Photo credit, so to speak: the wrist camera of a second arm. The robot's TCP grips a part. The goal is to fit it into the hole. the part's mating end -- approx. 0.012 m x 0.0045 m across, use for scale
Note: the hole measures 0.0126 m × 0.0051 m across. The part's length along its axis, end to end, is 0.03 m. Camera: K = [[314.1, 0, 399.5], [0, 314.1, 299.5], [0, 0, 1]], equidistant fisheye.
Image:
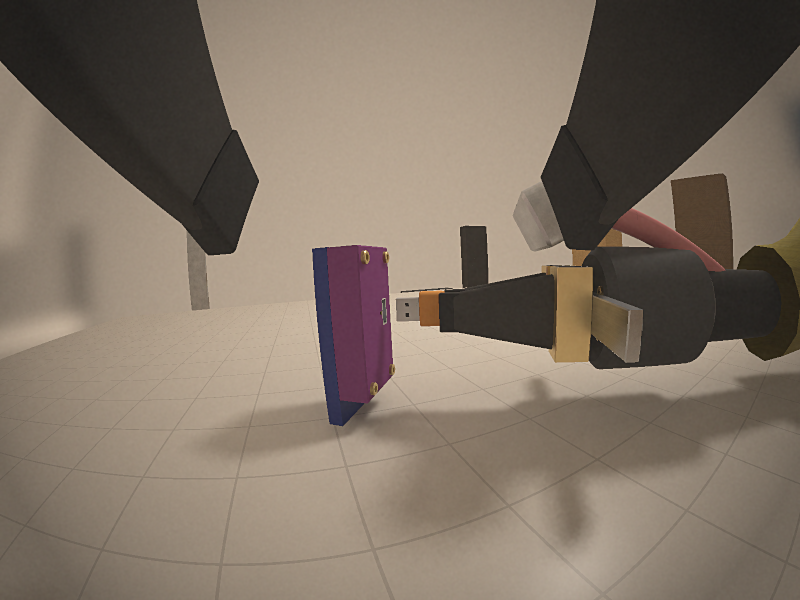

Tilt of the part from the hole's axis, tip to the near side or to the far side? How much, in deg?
10.6° to the near side
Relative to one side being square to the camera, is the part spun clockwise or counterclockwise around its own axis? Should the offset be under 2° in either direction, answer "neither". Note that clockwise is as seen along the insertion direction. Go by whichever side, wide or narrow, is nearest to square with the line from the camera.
Counterclockwise
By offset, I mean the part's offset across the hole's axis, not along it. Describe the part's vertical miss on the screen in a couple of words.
Too far up
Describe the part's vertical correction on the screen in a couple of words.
Move it down
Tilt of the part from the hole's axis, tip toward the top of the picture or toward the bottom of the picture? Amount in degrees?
1.4° down
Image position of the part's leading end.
x=396, y=309
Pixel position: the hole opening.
x=384, y=311
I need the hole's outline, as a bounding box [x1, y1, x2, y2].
[381, 298, 386, 323]
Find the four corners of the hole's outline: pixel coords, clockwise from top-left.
x=381, y=299, x=385, y=298, x=386, y=322, x=383, y=323
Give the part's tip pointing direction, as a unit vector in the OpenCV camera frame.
[-0.99, 0.03, 0.11]
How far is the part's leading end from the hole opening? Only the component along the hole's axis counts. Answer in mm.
6 mm
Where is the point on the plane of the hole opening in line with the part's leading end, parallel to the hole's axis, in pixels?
x=384, y=309
